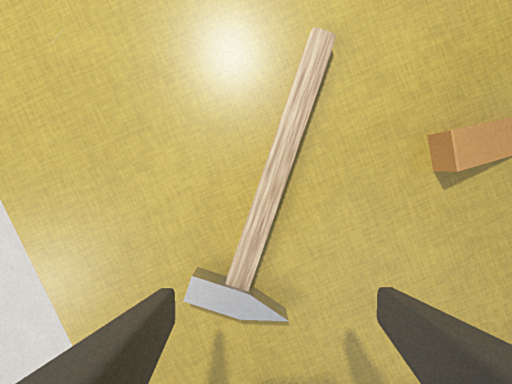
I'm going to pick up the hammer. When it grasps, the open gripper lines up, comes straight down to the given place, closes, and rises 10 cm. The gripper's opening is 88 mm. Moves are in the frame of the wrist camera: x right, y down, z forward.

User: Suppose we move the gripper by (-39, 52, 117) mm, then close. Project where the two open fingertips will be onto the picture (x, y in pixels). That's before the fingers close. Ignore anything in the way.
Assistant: (168, 311) and (271, 310)

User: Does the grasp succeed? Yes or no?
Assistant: No

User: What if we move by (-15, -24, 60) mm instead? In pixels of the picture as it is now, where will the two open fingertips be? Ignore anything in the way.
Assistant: (178, 231) and (314, 231)

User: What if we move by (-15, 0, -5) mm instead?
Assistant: (135, 310) and (345, 309)

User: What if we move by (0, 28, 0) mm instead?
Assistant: (175, 368) and (376, 367)

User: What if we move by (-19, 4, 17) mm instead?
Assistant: (145, 300) and (323, 299)
